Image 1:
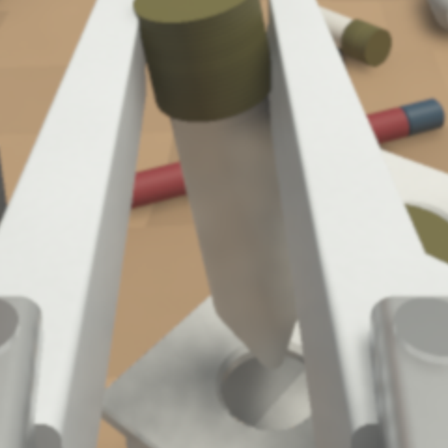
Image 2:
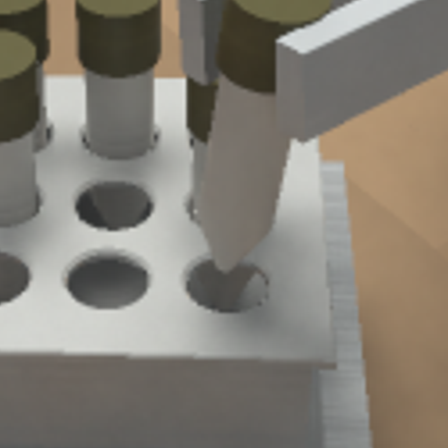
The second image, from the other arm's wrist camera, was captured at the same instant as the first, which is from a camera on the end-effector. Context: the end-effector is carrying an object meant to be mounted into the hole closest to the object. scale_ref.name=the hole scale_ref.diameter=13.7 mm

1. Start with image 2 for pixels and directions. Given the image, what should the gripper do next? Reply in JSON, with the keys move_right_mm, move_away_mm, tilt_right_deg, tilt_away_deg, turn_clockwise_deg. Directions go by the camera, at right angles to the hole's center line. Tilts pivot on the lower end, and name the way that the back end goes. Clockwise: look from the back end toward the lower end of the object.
{"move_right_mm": 0.5, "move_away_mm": -0.2, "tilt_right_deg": -6, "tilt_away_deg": 3, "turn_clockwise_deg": 0}
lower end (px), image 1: [273, 359]
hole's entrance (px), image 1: [271, 381]
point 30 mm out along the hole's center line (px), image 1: [258, 189]
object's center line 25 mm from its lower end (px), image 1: [240, 206]
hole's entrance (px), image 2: [227, 281]
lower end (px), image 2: [225, 264]
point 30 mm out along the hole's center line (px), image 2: [233, 136]
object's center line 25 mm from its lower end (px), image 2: [247, 151]
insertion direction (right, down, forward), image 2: [0.00, 0.79, 0.61]
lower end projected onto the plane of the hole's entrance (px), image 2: [224, 280]
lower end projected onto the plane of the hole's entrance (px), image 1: [274, 380]
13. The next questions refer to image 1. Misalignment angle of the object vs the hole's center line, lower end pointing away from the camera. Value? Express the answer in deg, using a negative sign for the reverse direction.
2.5
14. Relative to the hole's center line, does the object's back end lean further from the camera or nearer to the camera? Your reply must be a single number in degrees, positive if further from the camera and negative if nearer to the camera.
-2.5
